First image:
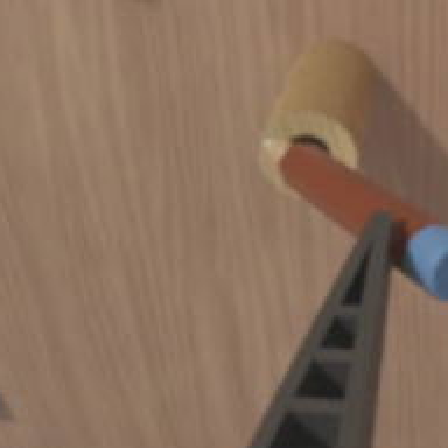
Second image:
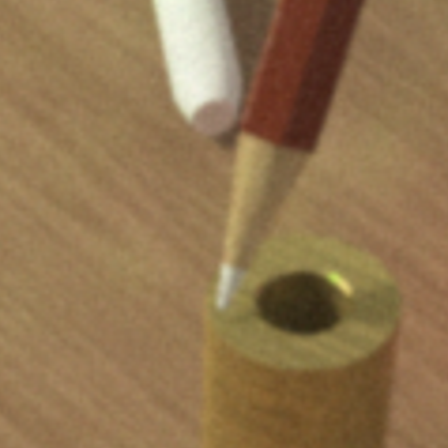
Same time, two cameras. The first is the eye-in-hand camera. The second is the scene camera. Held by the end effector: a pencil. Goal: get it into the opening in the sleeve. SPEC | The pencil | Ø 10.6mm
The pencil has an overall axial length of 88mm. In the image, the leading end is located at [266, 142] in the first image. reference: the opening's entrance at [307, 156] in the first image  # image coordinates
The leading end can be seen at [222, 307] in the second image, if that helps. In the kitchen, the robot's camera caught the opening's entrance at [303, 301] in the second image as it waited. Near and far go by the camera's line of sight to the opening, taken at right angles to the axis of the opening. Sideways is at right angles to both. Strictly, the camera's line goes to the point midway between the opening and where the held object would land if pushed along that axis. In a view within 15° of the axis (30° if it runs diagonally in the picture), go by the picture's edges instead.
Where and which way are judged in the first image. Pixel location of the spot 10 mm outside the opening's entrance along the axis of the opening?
[300, 177]
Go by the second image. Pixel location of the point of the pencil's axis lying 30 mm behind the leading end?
[299, 71]
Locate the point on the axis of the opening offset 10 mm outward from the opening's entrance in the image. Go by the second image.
[307, 240]
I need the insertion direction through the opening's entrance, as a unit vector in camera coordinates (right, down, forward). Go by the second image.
[0.05, 0.62, 0.79]
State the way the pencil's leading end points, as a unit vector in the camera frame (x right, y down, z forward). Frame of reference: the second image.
[-0.27, 0.88, 0.38]
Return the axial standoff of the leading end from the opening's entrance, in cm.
0.13 cm
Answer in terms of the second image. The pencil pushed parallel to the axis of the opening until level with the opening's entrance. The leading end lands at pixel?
[222, 315]
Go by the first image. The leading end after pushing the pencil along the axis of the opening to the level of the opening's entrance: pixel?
[267, 139]
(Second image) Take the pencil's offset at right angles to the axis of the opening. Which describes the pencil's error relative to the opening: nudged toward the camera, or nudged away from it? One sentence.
It's nudged toward the camera.
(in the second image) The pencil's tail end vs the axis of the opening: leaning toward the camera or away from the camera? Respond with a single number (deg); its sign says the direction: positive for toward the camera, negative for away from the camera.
-31
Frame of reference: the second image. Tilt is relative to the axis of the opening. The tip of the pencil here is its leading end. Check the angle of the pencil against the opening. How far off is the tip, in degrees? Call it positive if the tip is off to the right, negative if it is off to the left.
-15°
